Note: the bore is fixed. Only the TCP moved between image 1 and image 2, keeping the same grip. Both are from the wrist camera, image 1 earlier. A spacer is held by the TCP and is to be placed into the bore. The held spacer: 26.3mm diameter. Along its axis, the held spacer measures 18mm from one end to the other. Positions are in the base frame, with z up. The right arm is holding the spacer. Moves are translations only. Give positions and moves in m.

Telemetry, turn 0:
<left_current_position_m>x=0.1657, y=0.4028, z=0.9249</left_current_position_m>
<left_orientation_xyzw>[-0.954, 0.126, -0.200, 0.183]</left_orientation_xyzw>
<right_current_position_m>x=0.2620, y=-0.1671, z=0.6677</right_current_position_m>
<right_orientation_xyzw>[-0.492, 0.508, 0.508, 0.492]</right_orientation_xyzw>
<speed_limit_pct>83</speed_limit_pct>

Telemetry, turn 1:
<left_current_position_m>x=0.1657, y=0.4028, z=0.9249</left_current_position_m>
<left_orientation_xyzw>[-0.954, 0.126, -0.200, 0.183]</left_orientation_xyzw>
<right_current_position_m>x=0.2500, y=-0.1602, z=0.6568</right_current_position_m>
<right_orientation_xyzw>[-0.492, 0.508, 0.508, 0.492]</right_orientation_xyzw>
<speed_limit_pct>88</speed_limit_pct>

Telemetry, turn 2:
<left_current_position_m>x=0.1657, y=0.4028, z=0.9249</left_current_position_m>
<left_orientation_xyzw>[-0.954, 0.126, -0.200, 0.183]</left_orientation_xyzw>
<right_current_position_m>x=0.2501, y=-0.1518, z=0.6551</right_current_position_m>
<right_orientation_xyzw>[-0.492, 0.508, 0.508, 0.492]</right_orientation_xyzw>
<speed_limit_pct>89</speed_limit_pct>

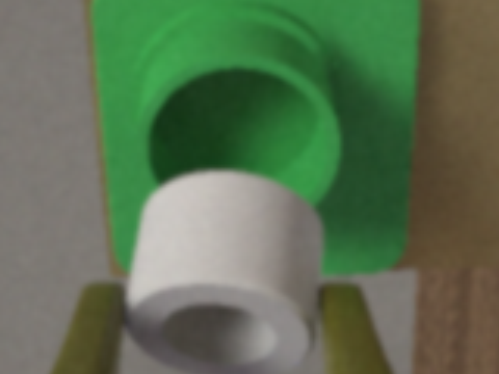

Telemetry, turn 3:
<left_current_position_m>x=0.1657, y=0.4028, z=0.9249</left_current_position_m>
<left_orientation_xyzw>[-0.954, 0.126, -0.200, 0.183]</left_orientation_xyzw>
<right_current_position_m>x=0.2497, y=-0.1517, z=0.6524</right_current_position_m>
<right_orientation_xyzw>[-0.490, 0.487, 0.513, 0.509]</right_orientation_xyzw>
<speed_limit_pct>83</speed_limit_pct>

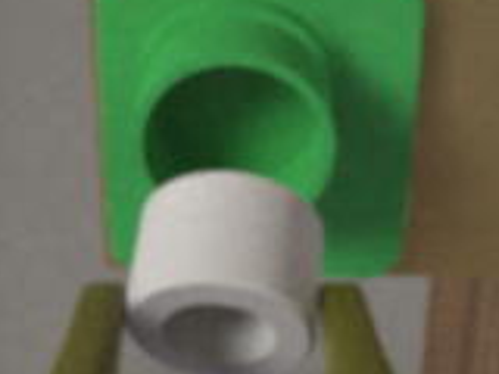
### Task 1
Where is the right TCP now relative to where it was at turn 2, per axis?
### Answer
x=-0.0004, y=0.0001, z=-0.0027
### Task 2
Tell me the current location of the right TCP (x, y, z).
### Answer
x=0.2497, y=-0.1517, z=0.6524
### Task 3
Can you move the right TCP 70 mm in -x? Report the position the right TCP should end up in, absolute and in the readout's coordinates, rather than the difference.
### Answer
x=0.1797, y=-0.1517, z=0.6524
